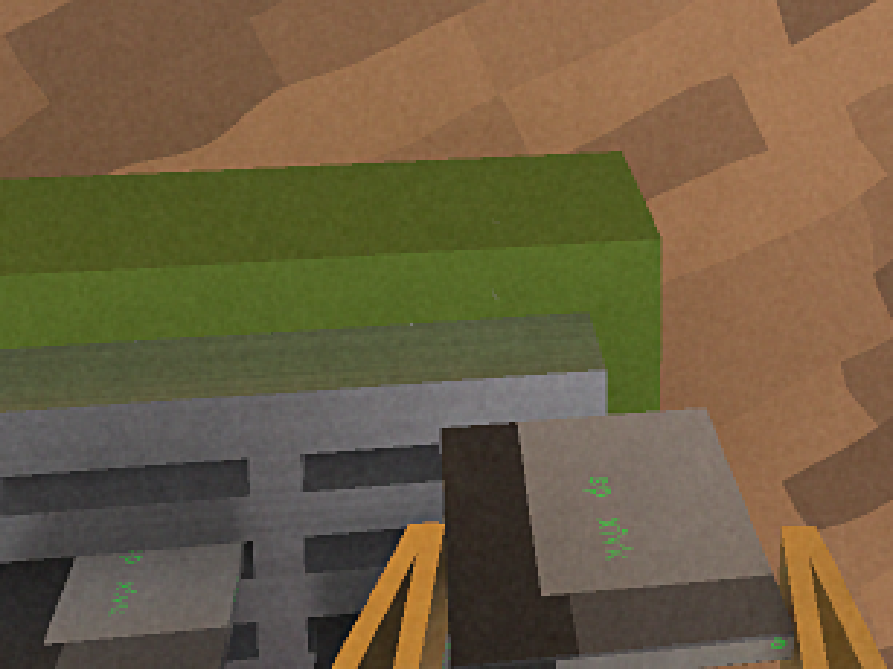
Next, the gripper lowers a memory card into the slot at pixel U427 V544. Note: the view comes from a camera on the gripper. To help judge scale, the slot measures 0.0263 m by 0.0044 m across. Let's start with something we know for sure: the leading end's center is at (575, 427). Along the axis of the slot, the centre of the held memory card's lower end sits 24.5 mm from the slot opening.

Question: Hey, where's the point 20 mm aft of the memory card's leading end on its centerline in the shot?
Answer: (604, 559)
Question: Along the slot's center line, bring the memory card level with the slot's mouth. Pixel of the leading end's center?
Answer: (548, 310)
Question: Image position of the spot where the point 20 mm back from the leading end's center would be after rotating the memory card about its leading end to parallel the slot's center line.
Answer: (604, 559)
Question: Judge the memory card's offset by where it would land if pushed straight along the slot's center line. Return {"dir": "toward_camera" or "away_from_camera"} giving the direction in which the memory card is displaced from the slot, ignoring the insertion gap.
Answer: {"dir": "toward_camera"}
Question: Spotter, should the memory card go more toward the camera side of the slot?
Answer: No
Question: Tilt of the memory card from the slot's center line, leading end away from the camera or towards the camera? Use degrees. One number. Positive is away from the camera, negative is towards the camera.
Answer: 0
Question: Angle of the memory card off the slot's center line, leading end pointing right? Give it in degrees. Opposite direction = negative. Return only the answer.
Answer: 0
